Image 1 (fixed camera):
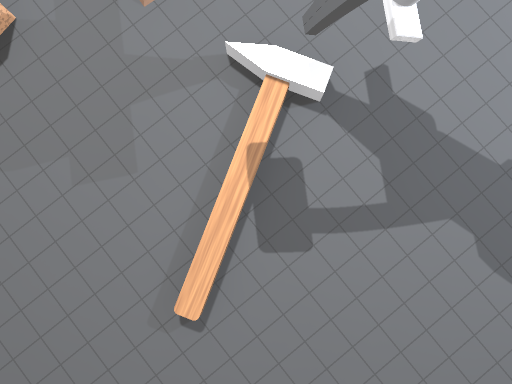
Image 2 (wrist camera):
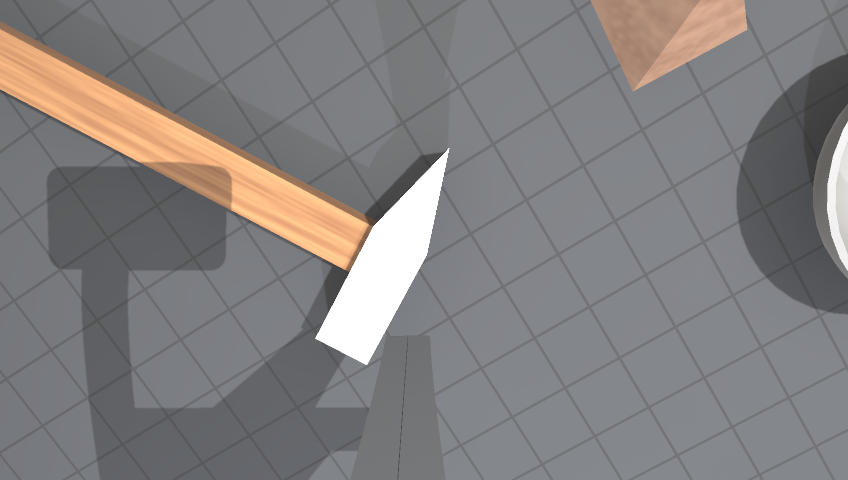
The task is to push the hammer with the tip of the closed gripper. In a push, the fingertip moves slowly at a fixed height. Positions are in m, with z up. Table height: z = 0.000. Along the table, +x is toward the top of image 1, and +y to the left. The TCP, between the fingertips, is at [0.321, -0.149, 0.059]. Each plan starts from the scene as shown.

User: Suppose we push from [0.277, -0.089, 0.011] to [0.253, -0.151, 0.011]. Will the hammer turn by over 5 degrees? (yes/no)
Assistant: yes

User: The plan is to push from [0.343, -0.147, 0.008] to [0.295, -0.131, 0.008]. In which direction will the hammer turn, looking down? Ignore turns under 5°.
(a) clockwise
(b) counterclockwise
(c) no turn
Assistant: c

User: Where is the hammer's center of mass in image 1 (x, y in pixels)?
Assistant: [279, 85]
